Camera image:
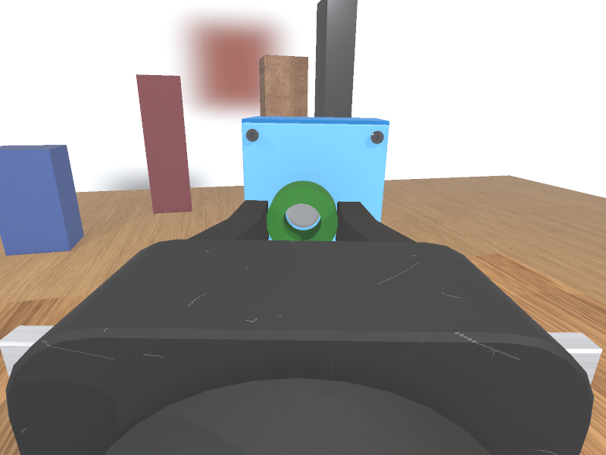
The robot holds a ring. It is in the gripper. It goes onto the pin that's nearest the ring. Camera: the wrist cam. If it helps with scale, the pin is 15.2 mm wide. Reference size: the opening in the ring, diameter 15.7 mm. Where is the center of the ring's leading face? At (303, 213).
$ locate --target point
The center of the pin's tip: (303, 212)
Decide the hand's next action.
It's lined up and straight, so push it straight on.
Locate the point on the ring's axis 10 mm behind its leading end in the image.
(302, 220)
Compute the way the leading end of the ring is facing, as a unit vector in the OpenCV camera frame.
[0.04, -0.32, 0.95]
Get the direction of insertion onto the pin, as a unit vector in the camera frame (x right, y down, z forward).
[0.04, -0.32, 0.95]
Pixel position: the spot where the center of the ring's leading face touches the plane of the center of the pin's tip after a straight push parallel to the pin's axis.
(303, 212)
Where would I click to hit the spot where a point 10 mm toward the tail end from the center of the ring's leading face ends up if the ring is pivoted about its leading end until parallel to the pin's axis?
(302, 220)
